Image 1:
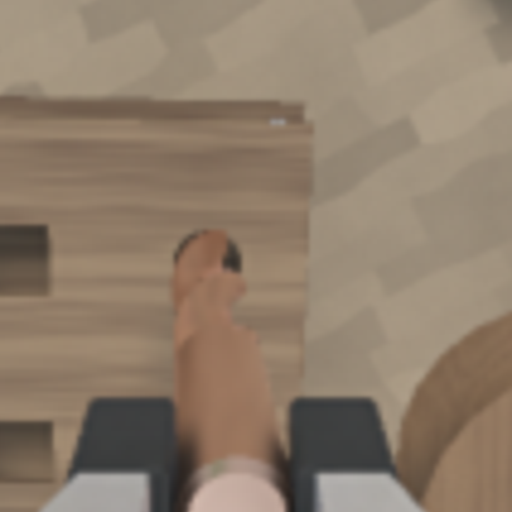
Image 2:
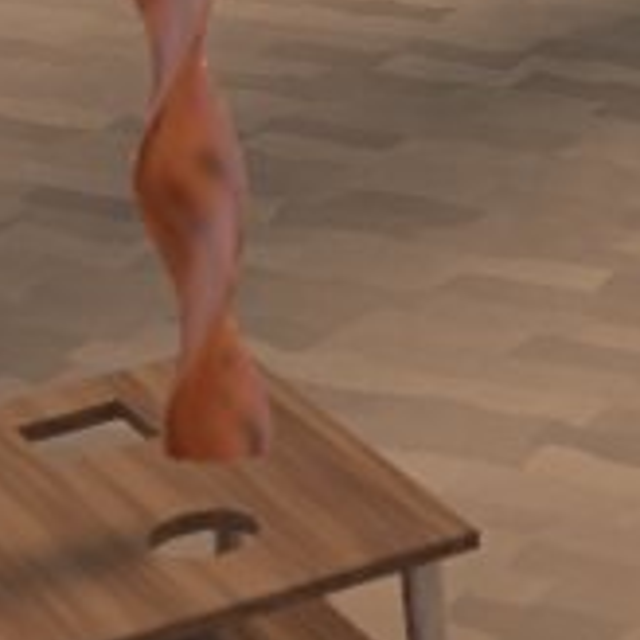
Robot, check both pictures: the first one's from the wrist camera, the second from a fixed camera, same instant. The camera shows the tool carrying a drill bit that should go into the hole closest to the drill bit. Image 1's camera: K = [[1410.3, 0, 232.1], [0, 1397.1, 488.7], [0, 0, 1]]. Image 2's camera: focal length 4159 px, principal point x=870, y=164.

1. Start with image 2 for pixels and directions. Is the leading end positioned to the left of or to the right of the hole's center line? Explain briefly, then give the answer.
Leading end at x=219, y=450, hole at x=203, y=533
Gap along the axis ≈ 9.7 mm
Pushed straight in, it lands at x=228, y=525
Its miss has a component of 26.2 px to the right
Scale that way ≈ 8.61 px/mm
Offset = 26.2 / 8.61 = 3.0 mm
Answer: Right

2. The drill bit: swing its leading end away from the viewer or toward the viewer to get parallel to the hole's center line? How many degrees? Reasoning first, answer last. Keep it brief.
If it were straight, the drill bit would be seen about 66° from end-on
It's seen about 64° from end-on
Its back end leans 66 - 64 = 2° toward the viewer, so its leading end points away from the viewer
Answer: 2° toward

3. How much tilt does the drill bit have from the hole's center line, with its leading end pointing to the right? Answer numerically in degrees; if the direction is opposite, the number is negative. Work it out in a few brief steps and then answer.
Leading end at x=219, y=450
50 mm back along its center line: x=175, y=53
If it were straight, that would be at x=168, y=47
The difference has a component of 6.0 px to the right
At about 8.99 px/mm, that's 6.0 / 8.99 = 0.7 mm
Its back end leans asin(0.7 / 50) = 1° that way, so its leading end points to the left
Answer: -1
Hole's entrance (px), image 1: x=208, y=264
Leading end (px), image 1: x=205, y=259
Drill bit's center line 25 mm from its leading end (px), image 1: x=210, y=293
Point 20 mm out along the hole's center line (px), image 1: x=206, y=290
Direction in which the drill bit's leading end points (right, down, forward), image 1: [-0.05, -0.39, 0.92]
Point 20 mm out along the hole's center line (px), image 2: x=183, y=377
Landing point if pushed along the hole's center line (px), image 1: x=206, y=247

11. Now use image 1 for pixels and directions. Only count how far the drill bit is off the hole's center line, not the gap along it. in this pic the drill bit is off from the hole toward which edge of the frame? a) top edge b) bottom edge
a

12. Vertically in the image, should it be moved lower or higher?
Lower
